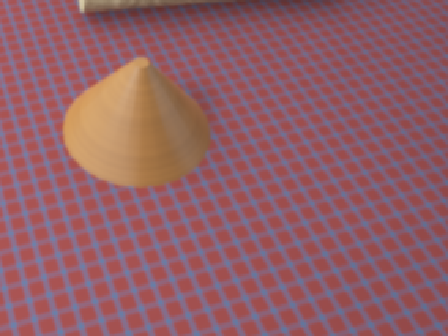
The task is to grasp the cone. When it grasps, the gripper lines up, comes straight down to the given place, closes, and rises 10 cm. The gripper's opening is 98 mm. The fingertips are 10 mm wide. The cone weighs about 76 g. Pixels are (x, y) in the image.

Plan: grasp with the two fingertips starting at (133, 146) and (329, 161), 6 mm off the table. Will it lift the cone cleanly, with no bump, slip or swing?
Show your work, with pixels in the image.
Way in: a finger hits the cone at (134, 99).
Answer: No
